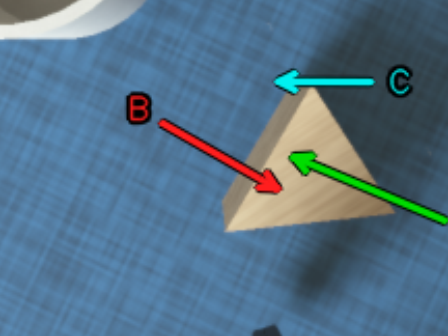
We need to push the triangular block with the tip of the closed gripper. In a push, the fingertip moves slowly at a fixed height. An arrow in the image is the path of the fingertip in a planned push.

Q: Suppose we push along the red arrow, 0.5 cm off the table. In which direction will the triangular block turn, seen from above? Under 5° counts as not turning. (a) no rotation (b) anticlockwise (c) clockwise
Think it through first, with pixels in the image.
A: The push goes from (162, 123) to (277, 188).
In the image, it goes mostly right.
The center of mass is at (301, 164). Projected to the push's height, it's at (295, 156).
The push's line passes below the center of mass.
Pushing right, below the center of mass, turns it counterclockwise.
Answer: b
